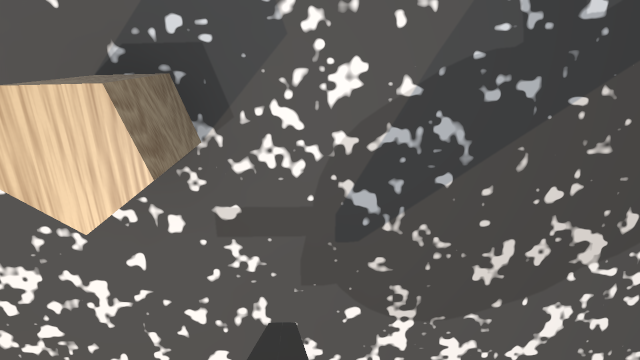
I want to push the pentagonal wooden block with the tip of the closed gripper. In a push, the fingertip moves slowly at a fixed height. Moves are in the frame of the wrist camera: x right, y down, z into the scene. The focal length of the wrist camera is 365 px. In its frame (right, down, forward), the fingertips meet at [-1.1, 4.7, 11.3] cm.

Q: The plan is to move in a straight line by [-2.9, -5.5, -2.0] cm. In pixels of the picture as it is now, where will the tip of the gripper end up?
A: [160, 150]

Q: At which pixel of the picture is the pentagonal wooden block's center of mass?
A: [110, 138]

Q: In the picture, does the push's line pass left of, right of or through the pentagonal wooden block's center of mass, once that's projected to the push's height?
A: Right of it

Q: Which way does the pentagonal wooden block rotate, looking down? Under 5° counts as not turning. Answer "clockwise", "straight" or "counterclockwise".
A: counterclockwise

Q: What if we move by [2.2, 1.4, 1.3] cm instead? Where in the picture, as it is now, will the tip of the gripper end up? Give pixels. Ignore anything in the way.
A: [350, 357]

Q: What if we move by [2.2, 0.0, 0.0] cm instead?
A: [354, 333]

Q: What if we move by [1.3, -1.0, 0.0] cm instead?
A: [324, 299]

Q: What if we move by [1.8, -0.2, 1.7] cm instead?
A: [339, 307]
